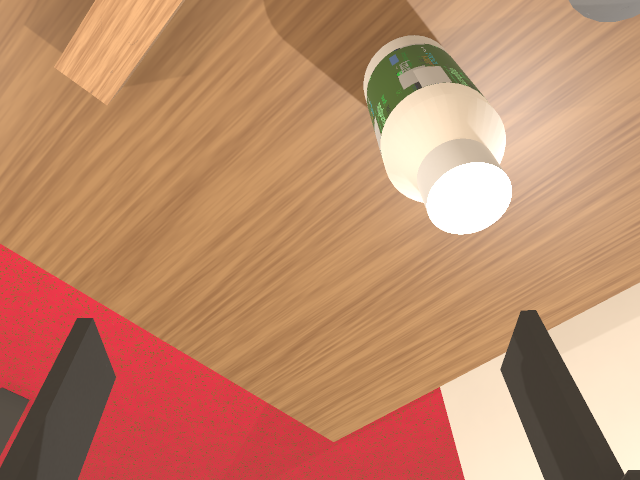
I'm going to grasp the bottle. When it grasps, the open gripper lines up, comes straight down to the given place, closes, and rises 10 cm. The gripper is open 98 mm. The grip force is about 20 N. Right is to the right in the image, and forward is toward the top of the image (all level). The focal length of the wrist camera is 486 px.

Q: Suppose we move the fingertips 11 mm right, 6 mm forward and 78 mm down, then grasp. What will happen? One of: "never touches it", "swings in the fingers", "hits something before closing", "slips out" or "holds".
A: hits something before closing

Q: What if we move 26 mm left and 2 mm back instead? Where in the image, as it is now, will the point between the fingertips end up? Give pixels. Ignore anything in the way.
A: (202, 351)

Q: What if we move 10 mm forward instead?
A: (309, 314)

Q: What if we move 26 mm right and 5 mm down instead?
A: (411, 325)

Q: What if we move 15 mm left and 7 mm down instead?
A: (250, 325)

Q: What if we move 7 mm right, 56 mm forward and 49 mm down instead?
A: (332, 47)

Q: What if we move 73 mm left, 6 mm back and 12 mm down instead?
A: (34, 331)

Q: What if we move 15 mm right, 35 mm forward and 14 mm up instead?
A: (394, 274)

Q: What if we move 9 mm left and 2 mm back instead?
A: (274, 350)
